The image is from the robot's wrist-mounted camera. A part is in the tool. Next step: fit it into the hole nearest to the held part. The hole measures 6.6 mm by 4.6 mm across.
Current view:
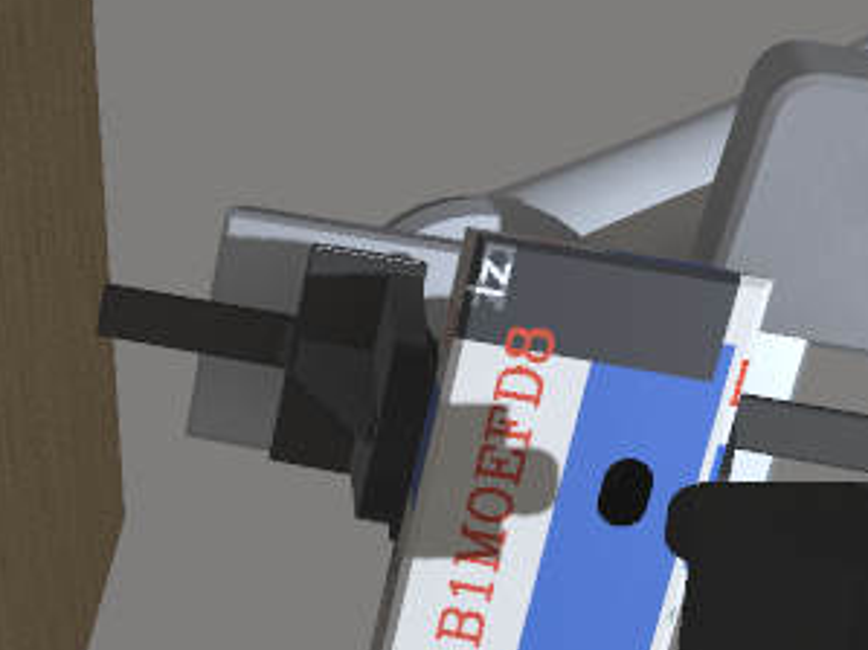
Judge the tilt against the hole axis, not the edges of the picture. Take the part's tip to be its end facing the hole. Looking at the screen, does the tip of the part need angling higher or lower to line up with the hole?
Lower

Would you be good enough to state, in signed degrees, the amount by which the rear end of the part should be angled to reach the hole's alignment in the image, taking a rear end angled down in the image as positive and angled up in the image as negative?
-1.8°

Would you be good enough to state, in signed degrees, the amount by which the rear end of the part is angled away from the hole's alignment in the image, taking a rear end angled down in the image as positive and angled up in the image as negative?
+1.8°

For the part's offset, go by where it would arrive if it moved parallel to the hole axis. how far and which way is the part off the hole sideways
3.2 mm right

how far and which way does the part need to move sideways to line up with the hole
3.2 mm left

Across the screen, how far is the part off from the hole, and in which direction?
3.2 mm to the right

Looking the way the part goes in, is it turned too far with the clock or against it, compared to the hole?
Against it

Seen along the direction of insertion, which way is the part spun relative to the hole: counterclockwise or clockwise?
It's spun counterclockwise.

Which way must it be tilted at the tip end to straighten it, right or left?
right

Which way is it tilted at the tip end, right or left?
left

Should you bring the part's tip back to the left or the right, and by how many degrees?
The right, 11.1°
